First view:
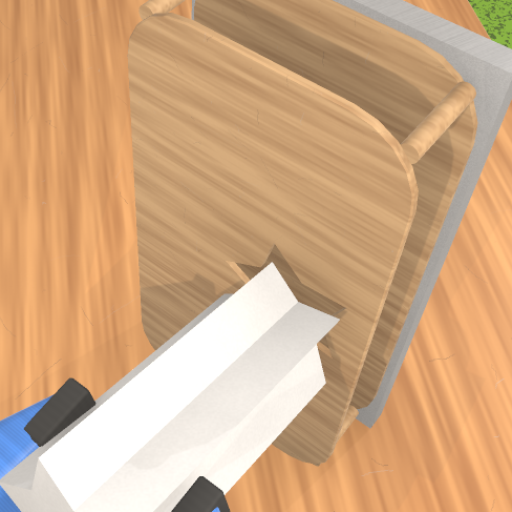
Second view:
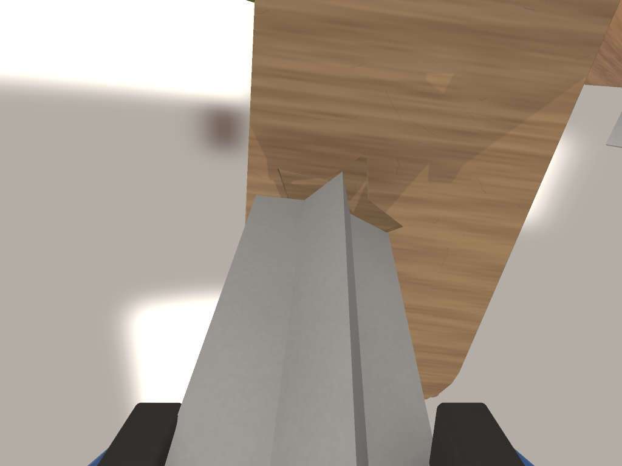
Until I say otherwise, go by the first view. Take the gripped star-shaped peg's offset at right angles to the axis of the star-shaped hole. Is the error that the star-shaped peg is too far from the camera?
No

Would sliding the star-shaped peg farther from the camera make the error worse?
No

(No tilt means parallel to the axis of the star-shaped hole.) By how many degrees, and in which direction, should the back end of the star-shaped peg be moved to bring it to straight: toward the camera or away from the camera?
13°, away from the camera

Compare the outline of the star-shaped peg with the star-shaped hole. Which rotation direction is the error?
Counterclockwise

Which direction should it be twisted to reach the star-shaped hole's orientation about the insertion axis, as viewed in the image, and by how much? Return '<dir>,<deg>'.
clockwise,7

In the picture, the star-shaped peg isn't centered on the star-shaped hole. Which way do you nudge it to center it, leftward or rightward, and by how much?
Leftward, 4 mm

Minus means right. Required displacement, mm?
4 mm

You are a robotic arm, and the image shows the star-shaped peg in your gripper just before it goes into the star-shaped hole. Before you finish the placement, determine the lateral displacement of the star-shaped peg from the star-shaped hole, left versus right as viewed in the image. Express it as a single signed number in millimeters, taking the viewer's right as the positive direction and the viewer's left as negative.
+4 mm
